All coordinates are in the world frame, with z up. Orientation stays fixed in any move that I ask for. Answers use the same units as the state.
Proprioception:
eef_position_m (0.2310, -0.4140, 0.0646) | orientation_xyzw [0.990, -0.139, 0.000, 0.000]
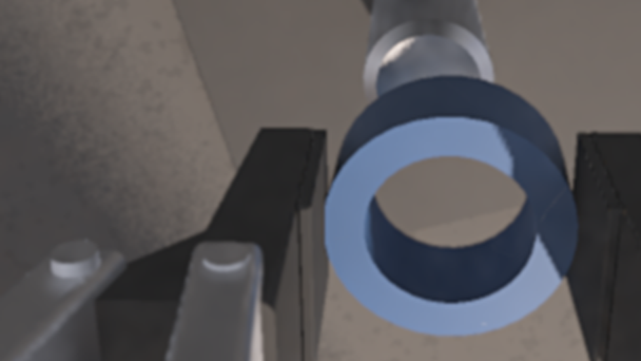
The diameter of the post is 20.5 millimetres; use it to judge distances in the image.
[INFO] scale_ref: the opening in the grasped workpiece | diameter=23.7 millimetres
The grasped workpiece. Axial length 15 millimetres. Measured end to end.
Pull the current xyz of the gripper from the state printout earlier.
(0.2310, -0.4140, 0.0646)
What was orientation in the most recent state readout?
[0.990, -0.139, 0.000, 0.000]
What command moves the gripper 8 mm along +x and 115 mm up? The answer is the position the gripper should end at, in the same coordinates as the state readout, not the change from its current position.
(0.2390, -0.4140, 0.1796)
